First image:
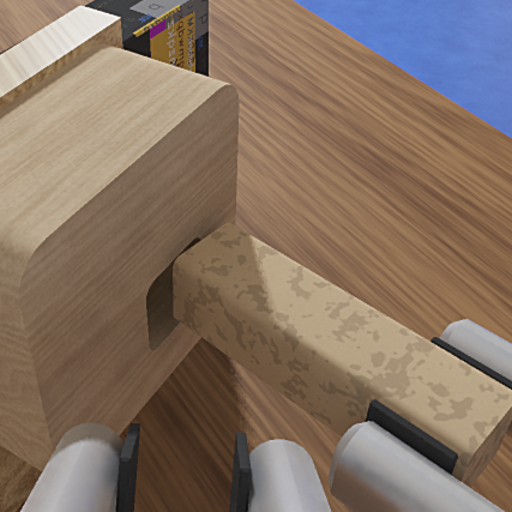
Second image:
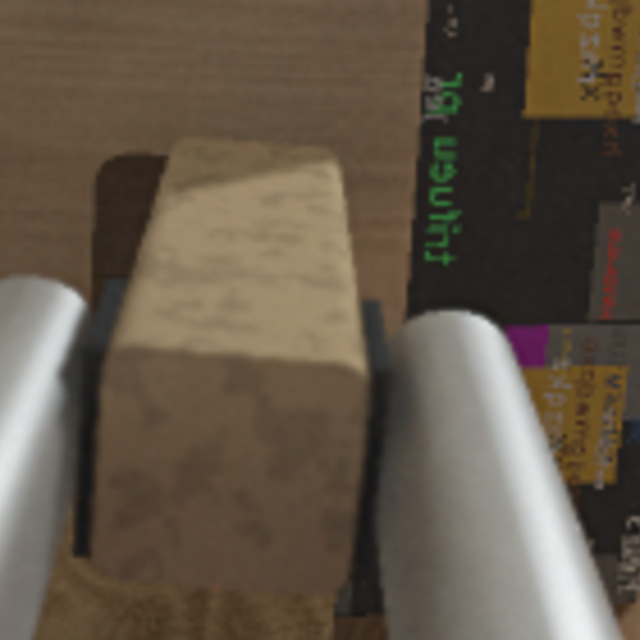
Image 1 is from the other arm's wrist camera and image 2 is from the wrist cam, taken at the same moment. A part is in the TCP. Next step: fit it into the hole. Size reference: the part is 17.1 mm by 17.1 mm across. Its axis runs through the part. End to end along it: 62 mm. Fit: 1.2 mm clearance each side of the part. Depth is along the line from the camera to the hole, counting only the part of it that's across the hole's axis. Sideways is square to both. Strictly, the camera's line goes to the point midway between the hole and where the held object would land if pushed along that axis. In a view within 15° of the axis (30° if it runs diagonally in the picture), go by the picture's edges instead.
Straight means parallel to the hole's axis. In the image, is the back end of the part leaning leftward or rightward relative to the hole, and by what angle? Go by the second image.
Leftward, 9°

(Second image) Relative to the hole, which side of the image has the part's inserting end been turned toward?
Right

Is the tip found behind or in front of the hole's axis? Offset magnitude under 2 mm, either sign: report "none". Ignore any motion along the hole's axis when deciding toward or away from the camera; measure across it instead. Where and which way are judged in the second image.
none

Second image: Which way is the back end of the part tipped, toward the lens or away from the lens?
Toward the lens

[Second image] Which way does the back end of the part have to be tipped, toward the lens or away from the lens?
Away from the lens
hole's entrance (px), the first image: (175, 294)
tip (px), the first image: (202, 270)
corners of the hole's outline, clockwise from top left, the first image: (201, 231), (201, 297), (150, 356), (145, 289)
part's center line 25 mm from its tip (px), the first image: (300, 334)
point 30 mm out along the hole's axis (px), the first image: (308, 356)
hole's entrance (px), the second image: (186, 246)
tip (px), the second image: (249, 224)
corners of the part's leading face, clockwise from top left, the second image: (171, 135), (341, 149), (326, 310), (159, 296)
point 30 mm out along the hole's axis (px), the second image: (229, 346)
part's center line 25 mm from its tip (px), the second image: (242, 300)
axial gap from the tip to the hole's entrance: 0.27 cm
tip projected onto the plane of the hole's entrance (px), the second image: (245, 217)
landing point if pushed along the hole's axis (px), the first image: (191, 265)

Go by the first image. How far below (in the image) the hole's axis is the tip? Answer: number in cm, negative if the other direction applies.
-0.66
